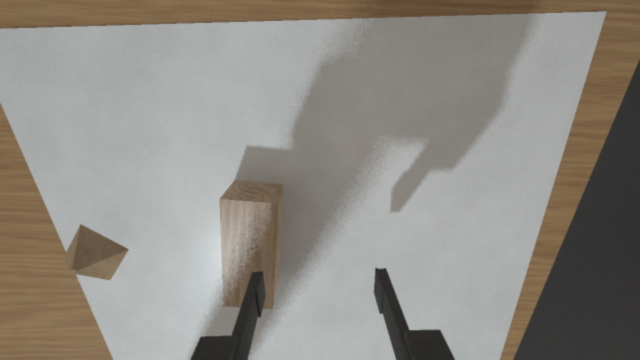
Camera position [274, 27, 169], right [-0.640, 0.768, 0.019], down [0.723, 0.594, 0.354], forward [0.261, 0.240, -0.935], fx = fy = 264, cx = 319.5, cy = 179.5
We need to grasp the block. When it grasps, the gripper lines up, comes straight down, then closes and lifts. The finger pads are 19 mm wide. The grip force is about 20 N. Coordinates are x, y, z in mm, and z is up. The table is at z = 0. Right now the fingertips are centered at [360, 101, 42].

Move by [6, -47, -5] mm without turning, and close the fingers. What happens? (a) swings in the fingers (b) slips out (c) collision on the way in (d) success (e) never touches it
e
